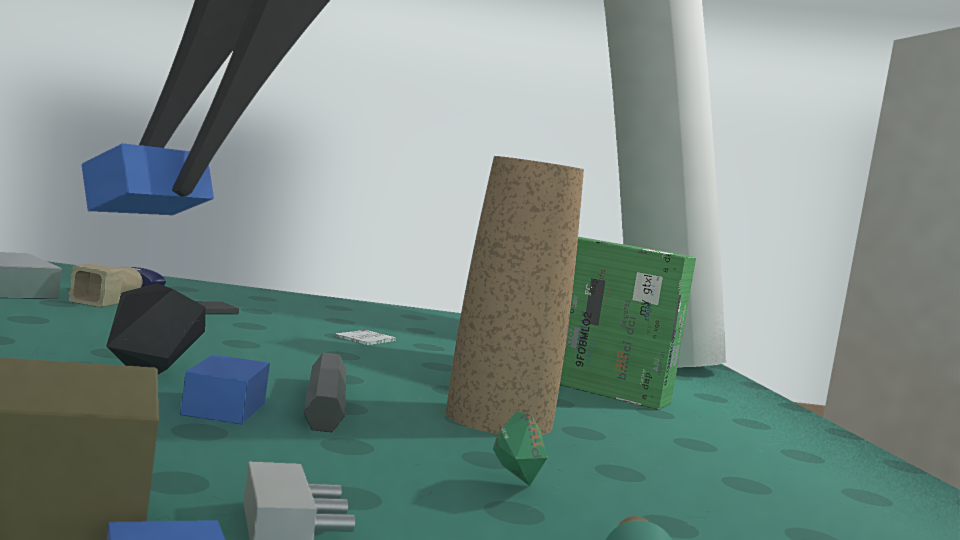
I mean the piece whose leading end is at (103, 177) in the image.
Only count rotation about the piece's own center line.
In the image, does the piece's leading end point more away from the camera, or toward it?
toward

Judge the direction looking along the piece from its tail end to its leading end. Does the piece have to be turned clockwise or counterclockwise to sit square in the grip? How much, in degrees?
counterclockwise, 16 degrees
